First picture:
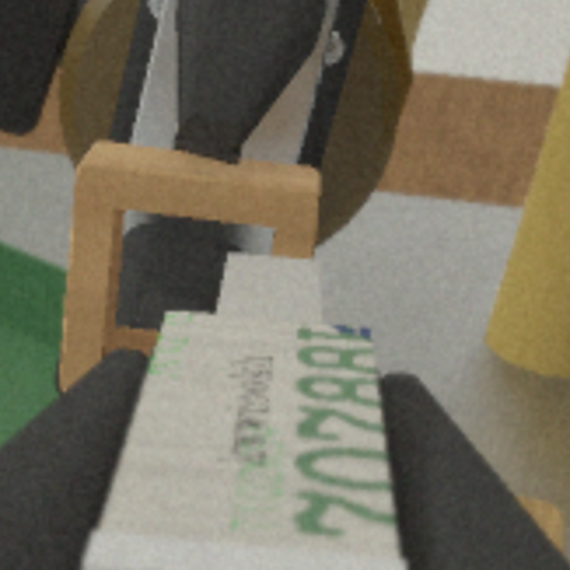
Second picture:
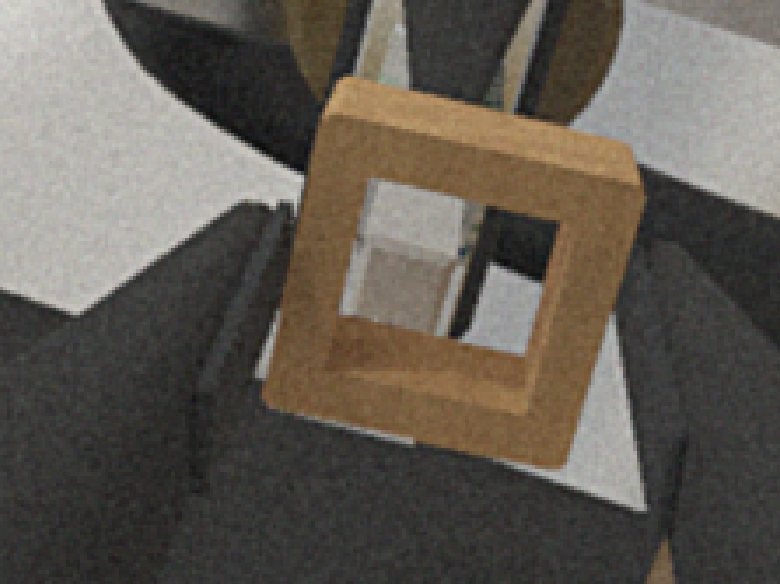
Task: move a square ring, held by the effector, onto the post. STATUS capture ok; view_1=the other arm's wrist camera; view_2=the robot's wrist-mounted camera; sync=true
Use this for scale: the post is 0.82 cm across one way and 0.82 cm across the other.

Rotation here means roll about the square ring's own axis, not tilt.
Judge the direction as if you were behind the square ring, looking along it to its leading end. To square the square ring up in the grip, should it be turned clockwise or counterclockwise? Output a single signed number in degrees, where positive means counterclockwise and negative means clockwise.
+8
